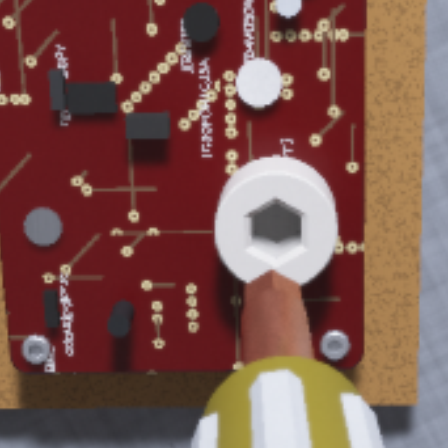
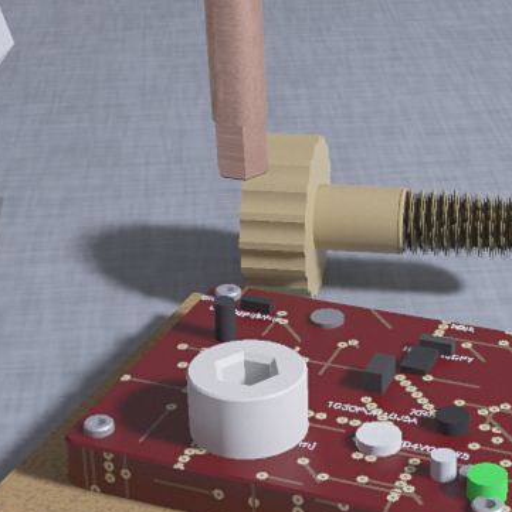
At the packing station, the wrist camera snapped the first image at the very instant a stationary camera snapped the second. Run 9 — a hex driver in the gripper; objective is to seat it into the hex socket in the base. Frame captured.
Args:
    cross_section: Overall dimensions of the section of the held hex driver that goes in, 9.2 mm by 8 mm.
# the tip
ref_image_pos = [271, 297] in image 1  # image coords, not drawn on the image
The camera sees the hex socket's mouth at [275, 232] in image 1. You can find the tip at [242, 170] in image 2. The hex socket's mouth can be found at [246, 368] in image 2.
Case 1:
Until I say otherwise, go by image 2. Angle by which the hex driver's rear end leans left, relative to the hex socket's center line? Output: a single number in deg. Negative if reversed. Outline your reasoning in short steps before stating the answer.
Tip at [242, 170]
20 mm back along its center line: [236, 58]
If it were straight, that would be at [238, 56]
The difference has a component of 2.2 px left
At about 6.21 px/mm, that's 2.2 / 6.21 = 0.4 mm
Its rear end leans asin(0.4 / 20) = 1° that way, so its tip points right
So: 1
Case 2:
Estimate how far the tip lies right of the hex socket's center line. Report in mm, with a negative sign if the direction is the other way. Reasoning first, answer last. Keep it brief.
Tip at [242, 170], hex socket at [246, 368]
Gap along the axis ≈ 37.9 mm
Pushed straight in, it lands at [250, 368]
Its miss has a component of 4.1 px right
Scale that way ≈ 5.66 px/mm
Offset = 4.1 / 5.66 = 0.7 mm
So: 0.7
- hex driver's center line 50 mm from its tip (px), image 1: [286, 437]
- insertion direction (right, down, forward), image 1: [0.03, -0.37, 0.93]
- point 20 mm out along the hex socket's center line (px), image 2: [242, 266]
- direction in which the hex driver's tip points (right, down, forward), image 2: [0.04, 0.89, 0.45]
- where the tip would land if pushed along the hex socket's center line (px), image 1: [274, 228]
